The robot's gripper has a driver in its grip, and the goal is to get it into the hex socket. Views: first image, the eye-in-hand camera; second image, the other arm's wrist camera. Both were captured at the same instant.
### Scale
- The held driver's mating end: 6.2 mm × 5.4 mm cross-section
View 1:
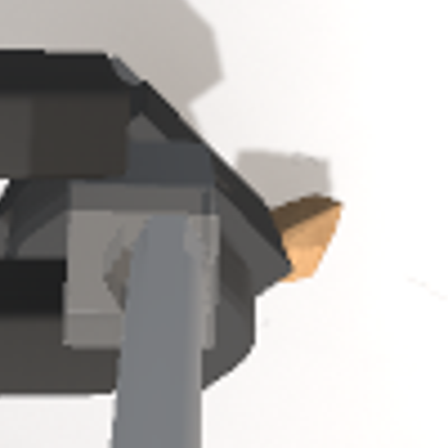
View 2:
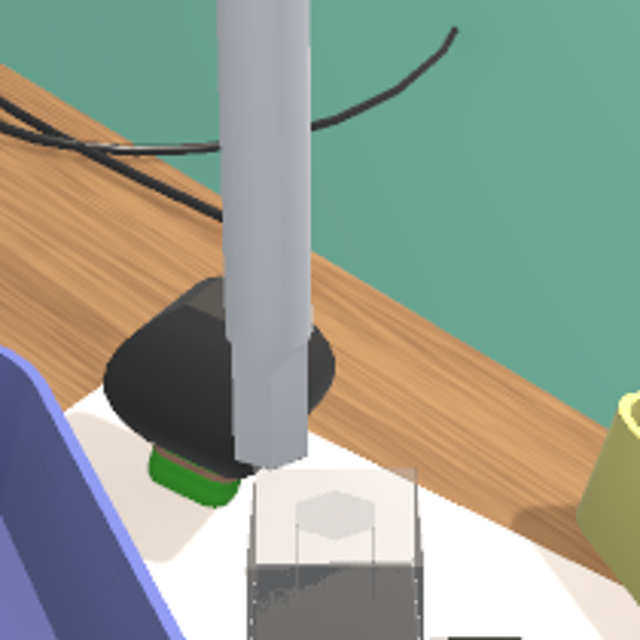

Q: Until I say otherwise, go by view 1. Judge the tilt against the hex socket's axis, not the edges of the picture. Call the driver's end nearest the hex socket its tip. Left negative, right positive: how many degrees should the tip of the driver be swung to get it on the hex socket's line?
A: -3°

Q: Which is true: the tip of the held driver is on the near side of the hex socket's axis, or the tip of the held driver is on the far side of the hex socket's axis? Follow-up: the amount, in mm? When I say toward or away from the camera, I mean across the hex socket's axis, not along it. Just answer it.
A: 5 mm to the near side

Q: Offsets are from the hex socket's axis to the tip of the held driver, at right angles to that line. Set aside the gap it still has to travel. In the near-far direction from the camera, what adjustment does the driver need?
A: Move it farther from the camera.

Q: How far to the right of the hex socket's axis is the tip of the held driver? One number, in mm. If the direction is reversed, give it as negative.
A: 3

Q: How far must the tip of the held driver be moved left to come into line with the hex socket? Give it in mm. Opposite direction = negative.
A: 3

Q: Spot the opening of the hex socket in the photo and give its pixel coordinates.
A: [141, 280]

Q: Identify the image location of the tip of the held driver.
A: [168, 244]

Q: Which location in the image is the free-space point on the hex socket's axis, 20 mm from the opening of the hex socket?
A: [146, 361]

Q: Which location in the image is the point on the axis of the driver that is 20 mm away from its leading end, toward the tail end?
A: [163, 323]

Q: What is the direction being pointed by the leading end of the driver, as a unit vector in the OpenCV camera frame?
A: [0.00, -0.15, 0.99]

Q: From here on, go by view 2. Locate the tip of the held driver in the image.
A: [270, 450]

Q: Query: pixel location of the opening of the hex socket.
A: [335, 514]

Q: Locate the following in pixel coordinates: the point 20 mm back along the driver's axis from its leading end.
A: [266, 205]

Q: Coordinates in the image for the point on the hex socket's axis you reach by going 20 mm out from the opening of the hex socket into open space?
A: [334, 267]

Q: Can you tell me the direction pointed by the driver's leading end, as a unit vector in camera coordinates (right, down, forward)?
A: [-0.01, 0.93, 0.37]

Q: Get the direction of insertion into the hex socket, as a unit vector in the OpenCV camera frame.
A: [-0.01, 0.95, 0.32]

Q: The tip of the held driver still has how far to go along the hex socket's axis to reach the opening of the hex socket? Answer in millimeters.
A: 4 mm

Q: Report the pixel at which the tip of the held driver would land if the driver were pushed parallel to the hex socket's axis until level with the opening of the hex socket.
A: [271, 500]

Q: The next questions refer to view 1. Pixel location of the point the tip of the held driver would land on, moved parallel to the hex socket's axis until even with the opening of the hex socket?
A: [166, 229]
